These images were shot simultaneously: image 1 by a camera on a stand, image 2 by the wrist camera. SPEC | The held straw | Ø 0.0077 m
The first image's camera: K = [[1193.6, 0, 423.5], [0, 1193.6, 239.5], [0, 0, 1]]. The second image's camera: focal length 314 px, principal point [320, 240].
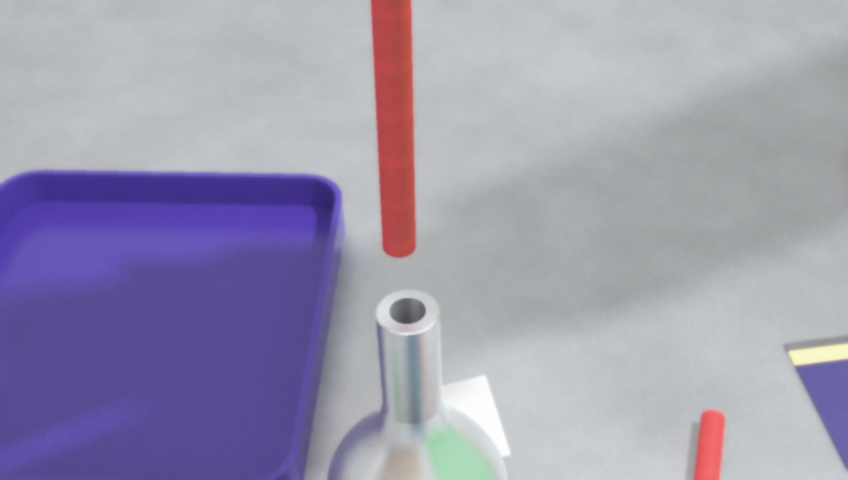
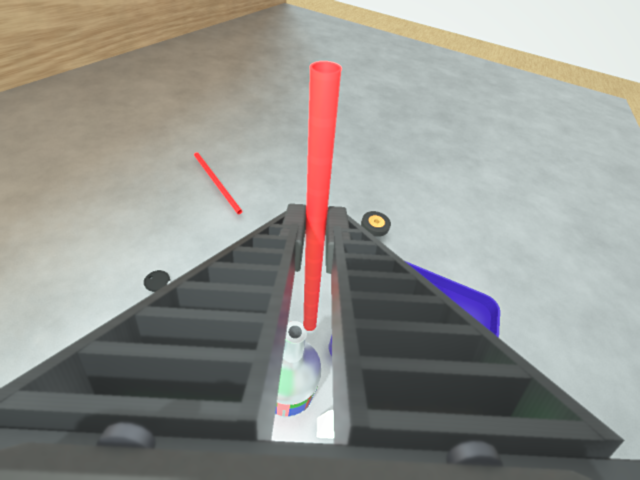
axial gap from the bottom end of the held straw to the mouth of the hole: 13.0 mm
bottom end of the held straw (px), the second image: [309, 324]
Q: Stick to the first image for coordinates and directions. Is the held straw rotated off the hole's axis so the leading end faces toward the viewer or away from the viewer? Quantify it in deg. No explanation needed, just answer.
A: 4° away
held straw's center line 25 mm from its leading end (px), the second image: [311, 302]
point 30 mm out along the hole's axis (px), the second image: [298, 307]
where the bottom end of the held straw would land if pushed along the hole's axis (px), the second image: [307, 334]
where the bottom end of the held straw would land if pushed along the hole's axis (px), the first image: [401, 287]
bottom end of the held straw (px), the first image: [399, 245]
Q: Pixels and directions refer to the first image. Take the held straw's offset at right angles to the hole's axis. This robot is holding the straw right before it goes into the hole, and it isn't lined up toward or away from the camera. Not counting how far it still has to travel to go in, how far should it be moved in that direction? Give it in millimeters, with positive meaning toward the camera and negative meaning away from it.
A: +7.8 mm
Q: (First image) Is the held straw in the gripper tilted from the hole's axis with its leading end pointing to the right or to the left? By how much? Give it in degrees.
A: 1° left
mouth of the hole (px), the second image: [295, 331]
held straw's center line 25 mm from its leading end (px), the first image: [396, 162]
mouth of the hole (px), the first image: [407, 310]
